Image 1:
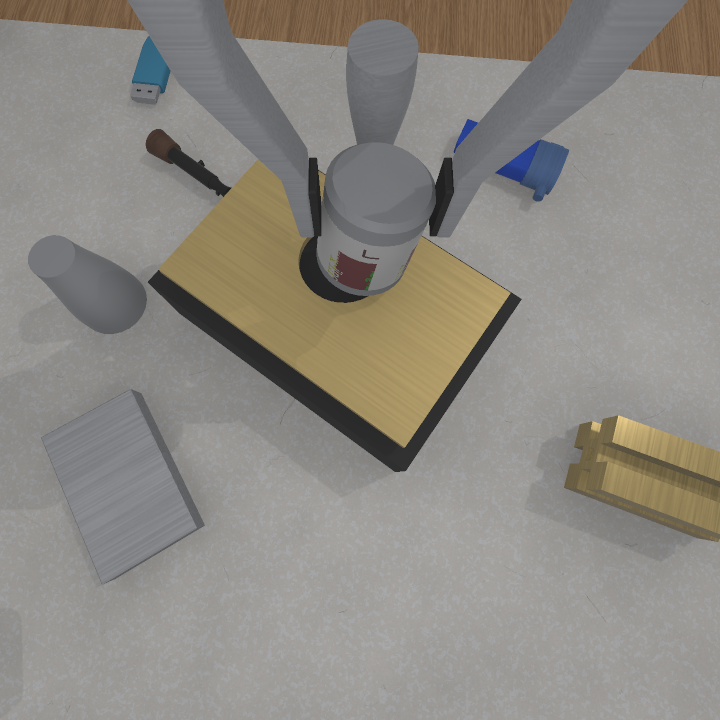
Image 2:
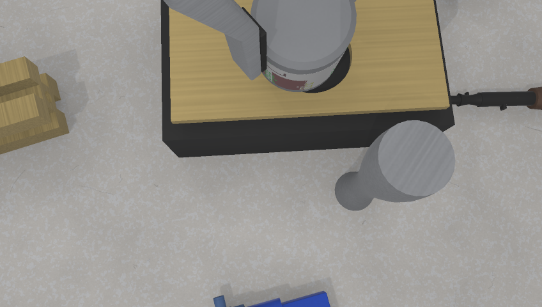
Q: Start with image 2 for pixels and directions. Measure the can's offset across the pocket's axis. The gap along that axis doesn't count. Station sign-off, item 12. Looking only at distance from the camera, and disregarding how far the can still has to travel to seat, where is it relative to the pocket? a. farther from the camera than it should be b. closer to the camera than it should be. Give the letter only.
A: b
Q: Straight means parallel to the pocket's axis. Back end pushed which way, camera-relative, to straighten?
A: Away from the camera.
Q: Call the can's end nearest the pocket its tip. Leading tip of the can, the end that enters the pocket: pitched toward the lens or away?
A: Away
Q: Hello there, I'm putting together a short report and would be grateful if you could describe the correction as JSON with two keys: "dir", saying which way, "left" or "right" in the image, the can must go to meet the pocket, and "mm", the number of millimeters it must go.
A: {"dir": "right", "mm": 5.8}
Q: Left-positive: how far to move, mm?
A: -5.8 mm
